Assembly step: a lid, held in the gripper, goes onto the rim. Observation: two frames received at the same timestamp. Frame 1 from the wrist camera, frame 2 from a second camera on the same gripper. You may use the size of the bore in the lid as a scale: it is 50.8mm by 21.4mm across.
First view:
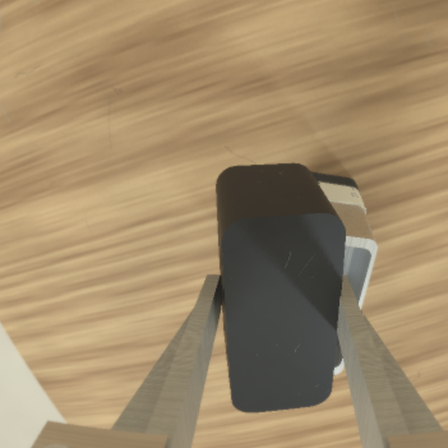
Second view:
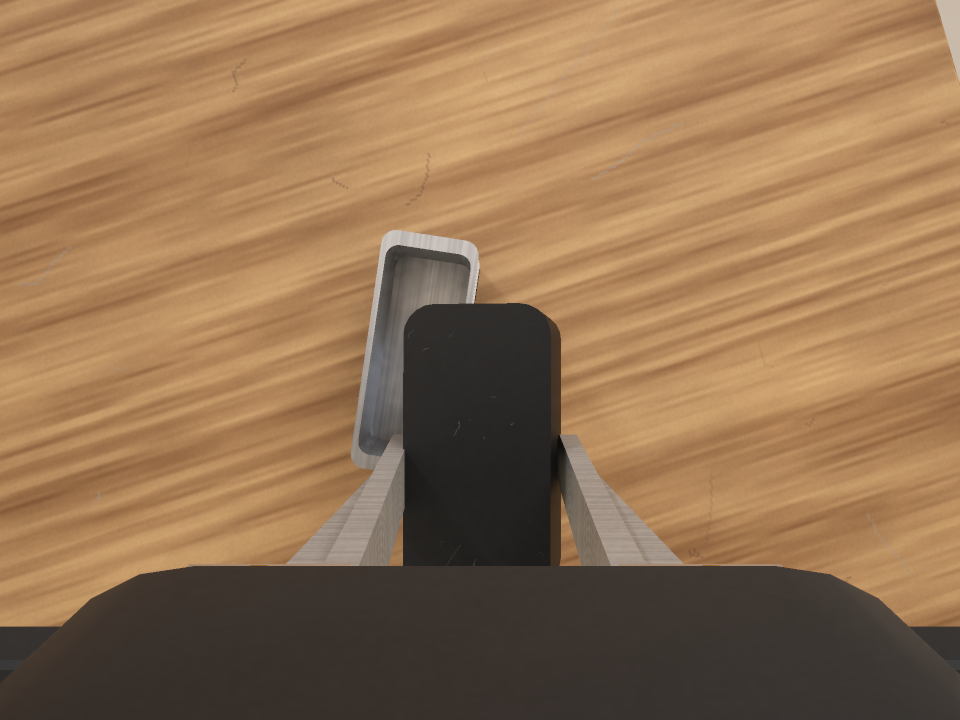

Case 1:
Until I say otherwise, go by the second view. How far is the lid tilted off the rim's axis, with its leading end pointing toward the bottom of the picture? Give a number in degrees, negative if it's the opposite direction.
2
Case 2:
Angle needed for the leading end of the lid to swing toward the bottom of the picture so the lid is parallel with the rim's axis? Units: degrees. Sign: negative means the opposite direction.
-2
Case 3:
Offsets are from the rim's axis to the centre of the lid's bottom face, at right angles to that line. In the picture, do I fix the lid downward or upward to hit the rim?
Fix it upward in the picture.
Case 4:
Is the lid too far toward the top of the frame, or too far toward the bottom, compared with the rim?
Too far toward the bottom
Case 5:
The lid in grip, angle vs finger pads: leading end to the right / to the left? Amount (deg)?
right, 9°
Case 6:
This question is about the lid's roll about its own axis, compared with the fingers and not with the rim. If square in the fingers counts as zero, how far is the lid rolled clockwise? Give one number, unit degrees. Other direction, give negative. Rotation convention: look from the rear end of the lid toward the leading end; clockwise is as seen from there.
0
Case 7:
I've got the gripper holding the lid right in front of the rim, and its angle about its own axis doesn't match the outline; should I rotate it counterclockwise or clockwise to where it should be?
Rotate it 9° clockwise.
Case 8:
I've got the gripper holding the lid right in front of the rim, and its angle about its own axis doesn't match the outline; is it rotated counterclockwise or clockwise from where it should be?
It's rotated 9° counterclockwise from where it should be.
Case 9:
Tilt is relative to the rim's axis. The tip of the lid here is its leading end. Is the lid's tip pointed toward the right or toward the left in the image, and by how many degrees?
Toward the right, 10°
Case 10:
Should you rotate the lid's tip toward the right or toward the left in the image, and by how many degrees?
Toward the left, 10°
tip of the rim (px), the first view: (326, 310)
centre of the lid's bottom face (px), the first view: (265, 259)
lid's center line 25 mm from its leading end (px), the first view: (280, 314)
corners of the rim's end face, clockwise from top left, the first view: (307, 230), (379, 240), (340, 375), (278, 369)
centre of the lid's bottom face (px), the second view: (500, 447)
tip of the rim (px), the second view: (414, 354)
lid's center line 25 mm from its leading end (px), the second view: (480, 463)
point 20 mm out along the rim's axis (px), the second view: (406, 357)
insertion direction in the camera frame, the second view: [-0.02, -0.03, 1.00]
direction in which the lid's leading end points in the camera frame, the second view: [0.15, 0.00, 0.99]
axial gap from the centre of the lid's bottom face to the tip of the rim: 3.0 mm
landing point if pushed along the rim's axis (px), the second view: (499, 445)
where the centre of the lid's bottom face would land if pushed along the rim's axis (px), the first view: (265, 253)
